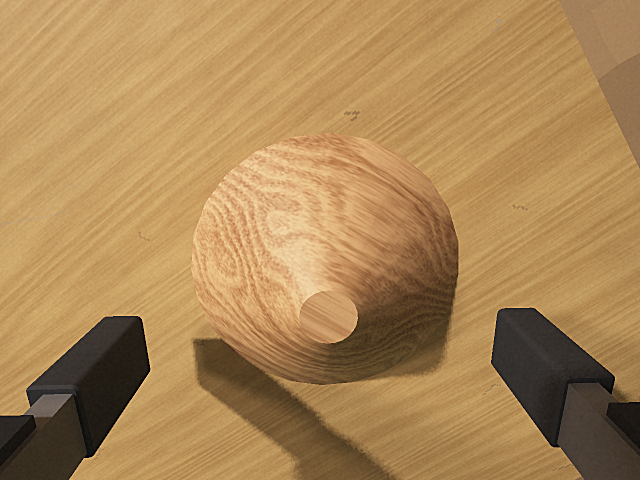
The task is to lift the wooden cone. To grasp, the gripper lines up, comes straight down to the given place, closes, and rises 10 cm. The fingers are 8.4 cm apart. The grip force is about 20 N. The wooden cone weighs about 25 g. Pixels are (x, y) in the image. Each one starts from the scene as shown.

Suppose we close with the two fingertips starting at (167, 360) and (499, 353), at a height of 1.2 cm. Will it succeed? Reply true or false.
false

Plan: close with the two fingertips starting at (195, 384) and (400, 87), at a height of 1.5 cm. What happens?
It slips out of the fingers as they lift.

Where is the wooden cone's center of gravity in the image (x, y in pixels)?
(326, 282)
